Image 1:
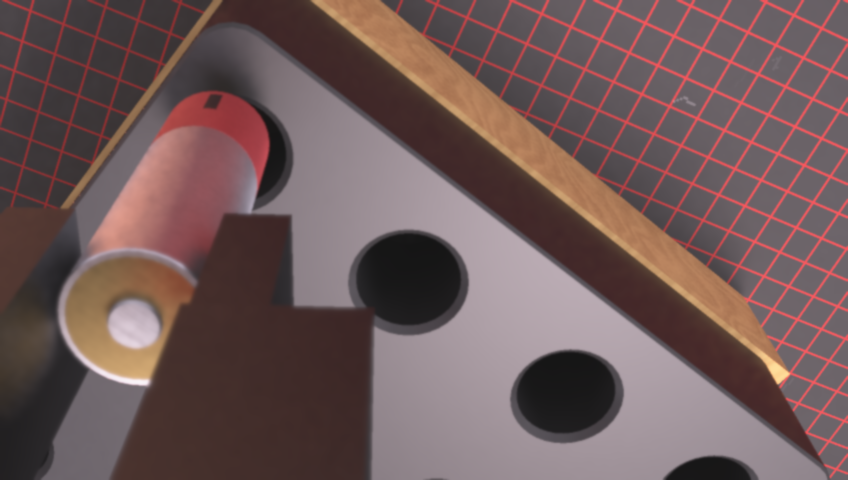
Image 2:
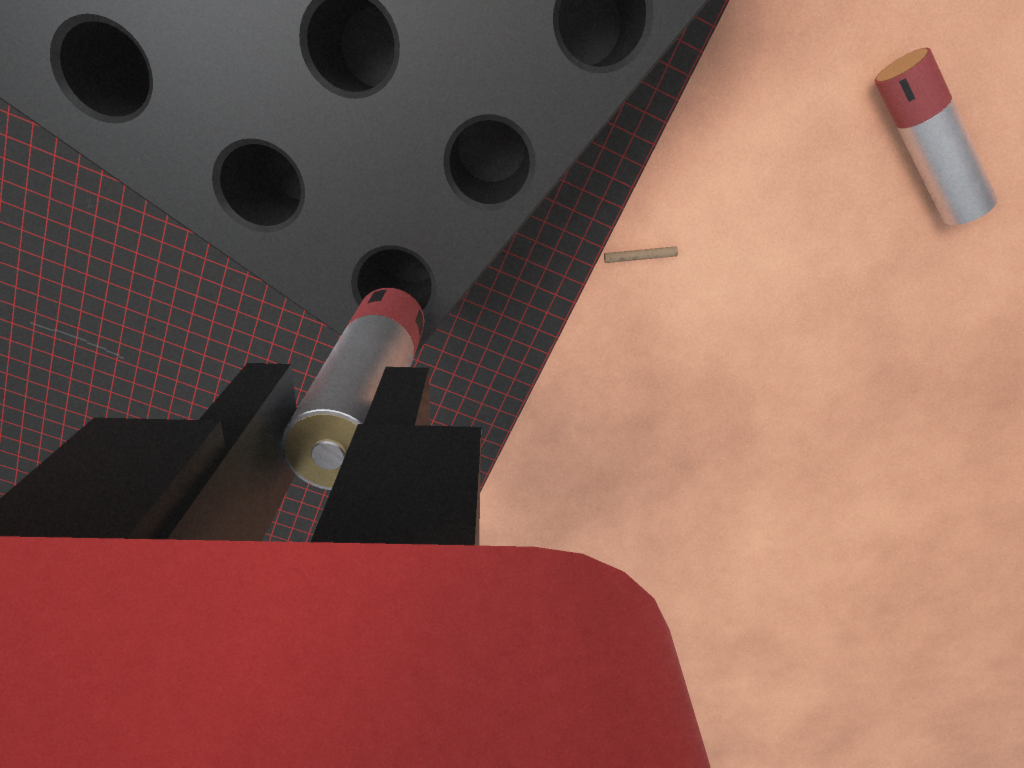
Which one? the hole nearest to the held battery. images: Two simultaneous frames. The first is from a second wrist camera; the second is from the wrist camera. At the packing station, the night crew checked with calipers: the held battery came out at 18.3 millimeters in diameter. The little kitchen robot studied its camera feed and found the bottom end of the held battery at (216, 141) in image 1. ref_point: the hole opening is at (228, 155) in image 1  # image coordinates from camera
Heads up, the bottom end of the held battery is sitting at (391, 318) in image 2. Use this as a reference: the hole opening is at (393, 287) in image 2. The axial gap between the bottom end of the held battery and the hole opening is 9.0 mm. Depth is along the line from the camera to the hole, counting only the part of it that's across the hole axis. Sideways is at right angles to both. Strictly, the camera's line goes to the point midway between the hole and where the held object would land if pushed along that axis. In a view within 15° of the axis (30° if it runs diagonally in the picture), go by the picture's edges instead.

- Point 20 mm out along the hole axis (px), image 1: (210, 198)
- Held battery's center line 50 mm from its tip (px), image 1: (161, 264)
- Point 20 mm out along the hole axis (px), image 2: (382, 311)
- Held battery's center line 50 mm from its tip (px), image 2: (348, 411)
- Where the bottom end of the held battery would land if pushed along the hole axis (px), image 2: (396, 307)
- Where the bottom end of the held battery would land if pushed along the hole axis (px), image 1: (225, 123)
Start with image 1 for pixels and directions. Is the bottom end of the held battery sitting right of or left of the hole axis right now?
Left
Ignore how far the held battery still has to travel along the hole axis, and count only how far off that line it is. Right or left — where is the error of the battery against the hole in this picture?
Left
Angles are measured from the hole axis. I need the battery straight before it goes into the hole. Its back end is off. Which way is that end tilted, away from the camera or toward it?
Toward the camera.
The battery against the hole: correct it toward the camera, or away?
away
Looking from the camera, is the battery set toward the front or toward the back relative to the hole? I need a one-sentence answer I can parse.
It is set toward the front.
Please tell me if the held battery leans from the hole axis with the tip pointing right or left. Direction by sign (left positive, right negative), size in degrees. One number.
0
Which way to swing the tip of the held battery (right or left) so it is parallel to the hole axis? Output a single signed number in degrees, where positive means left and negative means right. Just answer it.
0
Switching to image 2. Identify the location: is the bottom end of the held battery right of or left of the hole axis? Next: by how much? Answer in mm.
Right, 3.0 mm
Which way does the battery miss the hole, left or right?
right
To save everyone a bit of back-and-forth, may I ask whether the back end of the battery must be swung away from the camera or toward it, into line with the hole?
Toward
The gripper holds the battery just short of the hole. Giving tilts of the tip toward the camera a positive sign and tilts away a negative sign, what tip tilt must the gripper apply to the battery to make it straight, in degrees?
-2°
